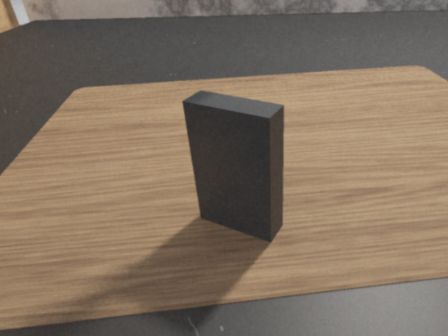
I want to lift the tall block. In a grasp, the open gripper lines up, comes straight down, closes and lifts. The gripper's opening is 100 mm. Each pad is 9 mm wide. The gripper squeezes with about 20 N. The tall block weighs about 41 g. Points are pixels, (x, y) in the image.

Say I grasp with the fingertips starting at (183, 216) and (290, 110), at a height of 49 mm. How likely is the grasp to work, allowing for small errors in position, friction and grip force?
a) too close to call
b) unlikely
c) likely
c
